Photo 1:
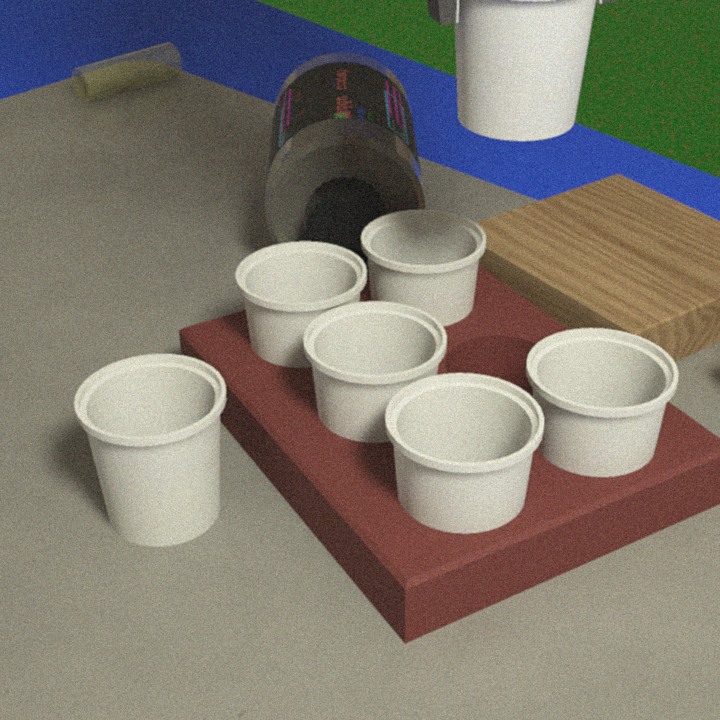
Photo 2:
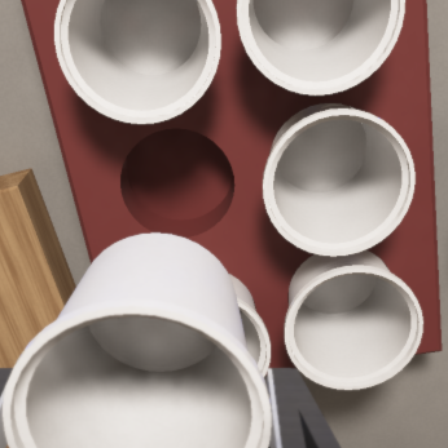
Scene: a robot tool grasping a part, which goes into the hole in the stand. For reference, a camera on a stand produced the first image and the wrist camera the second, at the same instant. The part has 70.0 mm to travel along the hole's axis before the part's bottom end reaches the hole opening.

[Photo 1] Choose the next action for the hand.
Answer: It's lined up and straight, so slide it straight in.
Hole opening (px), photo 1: (500, 364)
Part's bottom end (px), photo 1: (516, 117)
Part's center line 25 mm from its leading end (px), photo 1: (523, 13)
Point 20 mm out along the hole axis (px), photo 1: (504, 299)
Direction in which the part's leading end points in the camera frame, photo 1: [0.00, 0.84, 0.55]
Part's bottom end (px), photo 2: (158, 306)
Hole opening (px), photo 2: (177, 185)
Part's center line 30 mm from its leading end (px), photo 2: (141, 403)
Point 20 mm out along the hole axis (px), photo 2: (173, 211)
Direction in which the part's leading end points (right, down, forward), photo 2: [-0.01, -0.42, 0.91]
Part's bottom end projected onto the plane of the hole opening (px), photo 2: (177, 184)
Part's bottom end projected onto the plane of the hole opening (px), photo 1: (501, 364)
